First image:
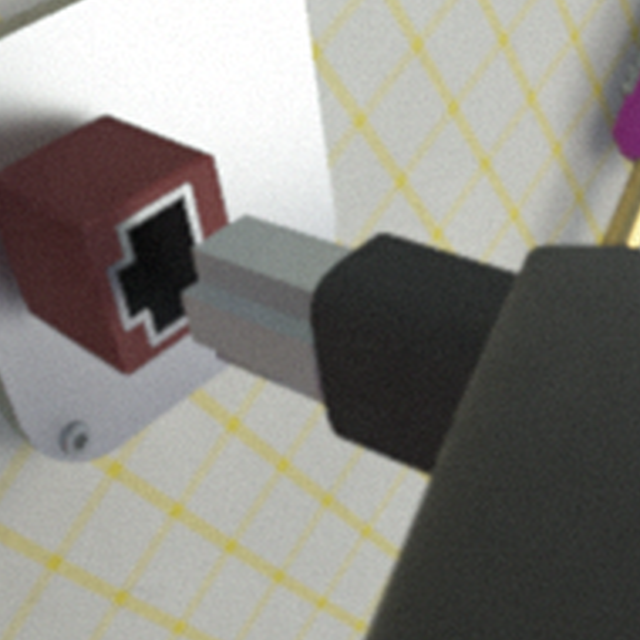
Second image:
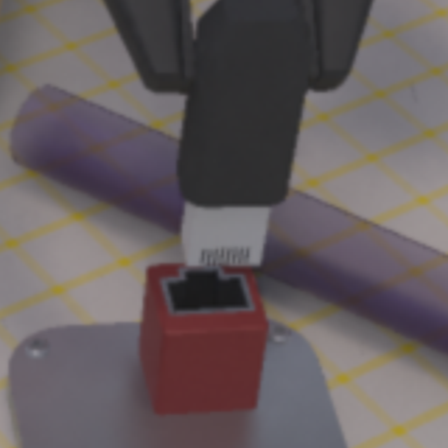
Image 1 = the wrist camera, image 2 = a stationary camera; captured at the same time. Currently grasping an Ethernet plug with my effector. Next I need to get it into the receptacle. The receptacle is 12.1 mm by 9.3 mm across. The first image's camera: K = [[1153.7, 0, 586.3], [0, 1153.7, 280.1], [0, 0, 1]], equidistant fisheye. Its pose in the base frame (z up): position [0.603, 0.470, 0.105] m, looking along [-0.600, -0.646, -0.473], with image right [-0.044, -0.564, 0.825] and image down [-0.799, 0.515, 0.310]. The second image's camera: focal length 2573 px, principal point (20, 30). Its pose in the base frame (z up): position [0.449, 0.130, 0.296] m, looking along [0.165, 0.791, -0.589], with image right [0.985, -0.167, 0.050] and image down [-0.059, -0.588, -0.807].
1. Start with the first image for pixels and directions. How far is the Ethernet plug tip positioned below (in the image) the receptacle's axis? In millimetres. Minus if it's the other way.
-0.8
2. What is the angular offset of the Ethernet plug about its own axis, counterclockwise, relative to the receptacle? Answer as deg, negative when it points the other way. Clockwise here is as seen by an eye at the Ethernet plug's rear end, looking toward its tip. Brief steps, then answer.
Across its tip, its midline runs from (217, 229) to (239, 339)
Matched to the receptacle, that would run from (215, 231) to (240, 337)
So it's rolled about 3° clockwise
Final answer: -3
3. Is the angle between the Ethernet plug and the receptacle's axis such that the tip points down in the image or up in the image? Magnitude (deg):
4 degrees down
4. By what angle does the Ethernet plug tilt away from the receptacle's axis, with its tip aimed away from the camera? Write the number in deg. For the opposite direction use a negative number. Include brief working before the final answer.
If it were straight, the Ethernet plug would be seen about 45° from end-on
It's seen about 49° from end-on
Its rear end leans 49 - 45 = 4° farther from the camera, so its tip points closer to the camera
Final answer: -4
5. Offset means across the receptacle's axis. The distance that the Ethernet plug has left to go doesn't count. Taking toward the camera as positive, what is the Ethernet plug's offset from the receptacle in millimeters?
0.9 mm
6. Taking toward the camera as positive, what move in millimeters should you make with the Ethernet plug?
-0.9 mm
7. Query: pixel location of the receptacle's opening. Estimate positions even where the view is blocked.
(169, 266)
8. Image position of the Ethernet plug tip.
(228, 286)
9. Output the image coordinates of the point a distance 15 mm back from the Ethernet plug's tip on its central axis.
(358, 335)
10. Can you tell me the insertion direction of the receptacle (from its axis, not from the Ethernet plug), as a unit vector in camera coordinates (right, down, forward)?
[-0.82, -0.31, 0.47]
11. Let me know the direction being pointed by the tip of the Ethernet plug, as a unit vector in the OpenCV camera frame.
[-0.88, -0.26, 0.41]
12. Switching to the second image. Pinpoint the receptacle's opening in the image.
(207, 294)
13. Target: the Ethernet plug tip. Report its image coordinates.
(220, 250)
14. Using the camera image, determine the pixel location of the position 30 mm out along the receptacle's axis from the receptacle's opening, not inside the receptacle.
(225, 147)
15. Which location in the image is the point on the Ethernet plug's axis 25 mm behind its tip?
(238, 135)
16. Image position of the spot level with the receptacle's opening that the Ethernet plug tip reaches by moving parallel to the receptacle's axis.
(214, 294)
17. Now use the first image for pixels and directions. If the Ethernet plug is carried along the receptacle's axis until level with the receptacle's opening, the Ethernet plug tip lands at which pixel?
(166, 255)
